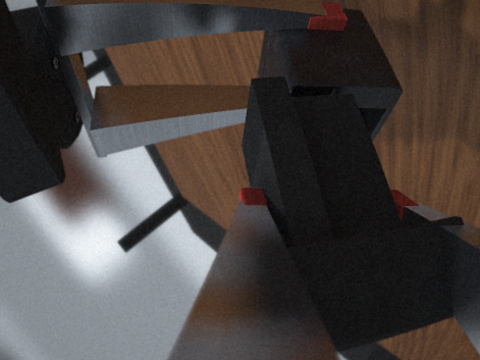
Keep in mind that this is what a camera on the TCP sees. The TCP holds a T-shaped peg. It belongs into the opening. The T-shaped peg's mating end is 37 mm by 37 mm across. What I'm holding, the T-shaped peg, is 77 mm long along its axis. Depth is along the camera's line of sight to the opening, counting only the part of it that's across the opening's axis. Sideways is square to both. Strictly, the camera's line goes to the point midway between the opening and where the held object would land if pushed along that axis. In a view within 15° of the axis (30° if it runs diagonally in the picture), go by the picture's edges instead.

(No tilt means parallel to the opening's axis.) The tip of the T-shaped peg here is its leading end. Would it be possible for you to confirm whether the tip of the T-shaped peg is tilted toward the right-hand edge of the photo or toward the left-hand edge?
It is tilted toward the left-hand edge.

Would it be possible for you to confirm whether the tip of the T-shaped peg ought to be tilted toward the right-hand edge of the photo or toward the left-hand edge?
It ought to be tilted toward the right-hand edge.

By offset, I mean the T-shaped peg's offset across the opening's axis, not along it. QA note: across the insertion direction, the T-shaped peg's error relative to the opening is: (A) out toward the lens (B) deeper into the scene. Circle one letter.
A

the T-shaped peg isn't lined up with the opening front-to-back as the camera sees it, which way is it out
forward, toward the camera

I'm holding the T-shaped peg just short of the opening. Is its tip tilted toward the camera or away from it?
Toward the camera.

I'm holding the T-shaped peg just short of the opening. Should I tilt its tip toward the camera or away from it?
Away from the camera.

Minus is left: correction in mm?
12.1 mm

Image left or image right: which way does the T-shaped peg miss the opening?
Image left
